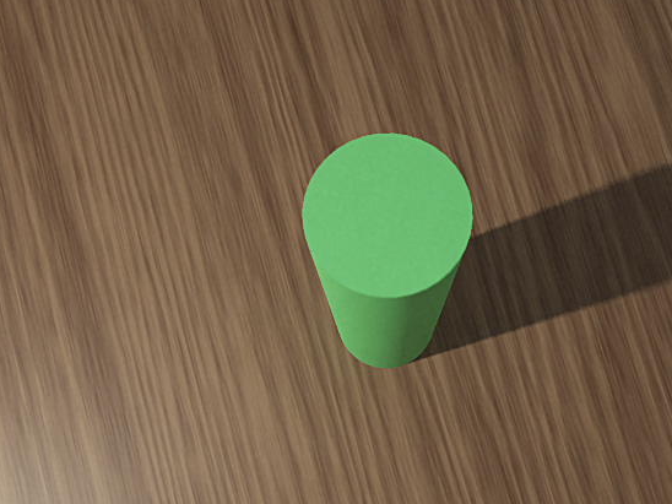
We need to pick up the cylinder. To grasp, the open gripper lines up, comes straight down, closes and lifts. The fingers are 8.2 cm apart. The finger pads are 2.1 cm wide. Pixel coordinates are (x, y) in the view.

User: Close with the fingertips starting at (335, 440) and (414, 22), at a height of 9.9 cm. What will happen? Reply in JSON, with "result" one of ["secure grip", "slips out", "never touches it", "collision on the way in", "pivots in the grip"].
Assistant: {"result": "secure grip"}
